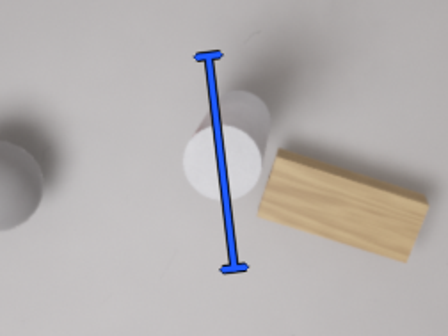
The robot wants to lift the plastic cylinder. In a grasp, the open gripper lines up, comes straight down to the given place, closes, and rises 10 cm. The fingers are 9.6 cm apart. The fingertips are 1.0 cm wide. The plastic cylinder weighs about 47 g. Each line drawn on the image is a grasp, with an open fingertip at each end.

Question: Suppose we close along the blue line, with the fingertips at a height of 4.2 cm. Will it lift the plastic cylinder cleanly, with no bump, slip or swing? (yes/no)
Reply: yes
